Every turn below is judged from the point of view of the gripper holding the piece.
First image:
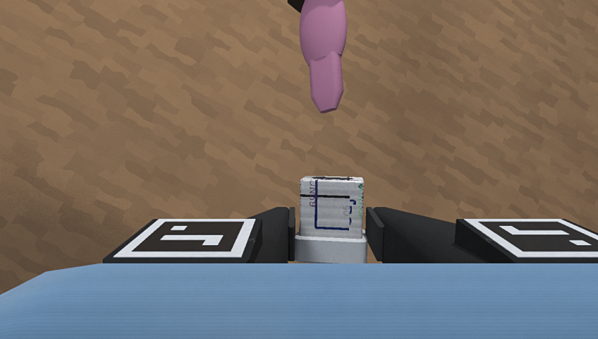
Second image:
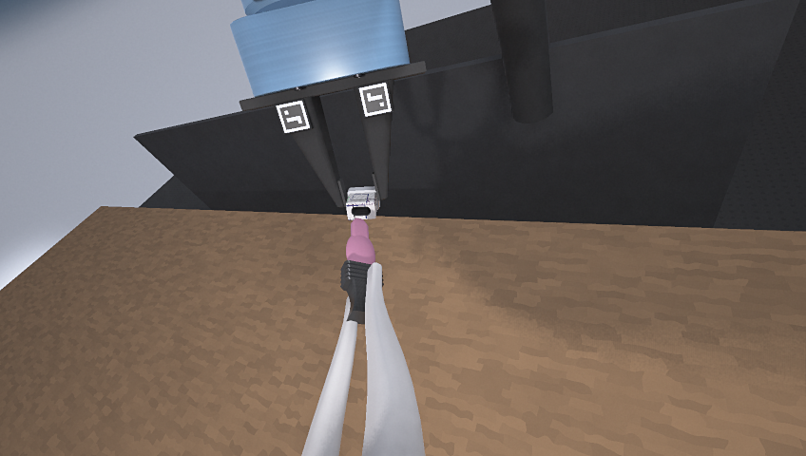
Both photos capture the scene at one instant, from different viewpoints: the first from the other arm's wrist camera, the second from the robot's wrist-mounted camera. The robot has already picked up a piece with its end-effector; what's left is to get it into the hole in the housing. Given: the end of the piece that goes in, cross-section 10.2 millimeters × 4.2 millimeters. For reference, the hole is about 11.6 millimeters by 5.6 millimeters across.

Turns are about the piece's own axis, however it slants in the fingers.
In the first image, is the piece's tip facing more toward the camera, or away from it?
toward

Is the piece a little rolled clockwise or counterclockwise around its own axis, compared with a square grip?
counterclockwise

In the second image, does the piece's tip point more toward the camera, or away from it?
away
